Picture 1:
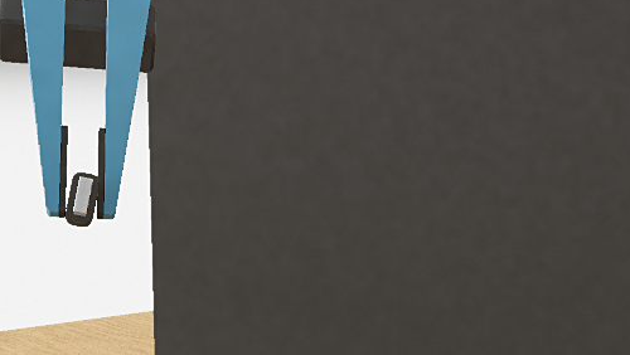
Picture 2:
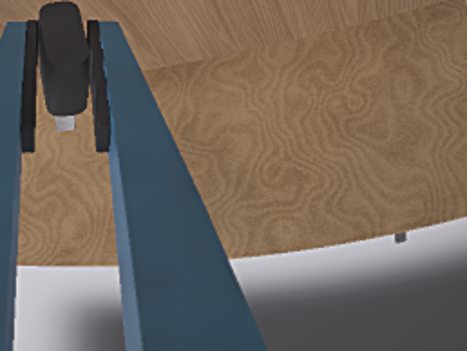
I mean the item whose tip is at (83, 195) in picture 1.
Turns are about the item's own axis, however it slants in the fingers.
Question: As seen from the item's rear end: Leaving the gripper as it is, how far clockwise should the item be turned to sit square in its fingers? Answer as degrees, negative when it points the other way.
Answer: 9
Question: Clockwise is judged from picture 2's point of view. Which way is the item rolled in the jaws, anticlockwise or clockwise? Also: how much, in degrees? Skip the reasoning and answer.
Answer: Anticlockwise, 9°
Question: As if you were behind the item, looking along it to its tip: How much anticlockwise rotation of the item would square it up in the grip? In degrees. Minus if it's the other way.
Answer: -9
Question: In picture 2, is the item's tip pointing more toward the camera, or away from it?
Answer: Away
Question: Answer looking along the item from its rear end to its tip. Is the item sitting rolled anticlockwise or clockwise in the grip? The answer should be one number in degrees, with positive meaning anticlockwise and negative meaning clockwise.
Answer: 9
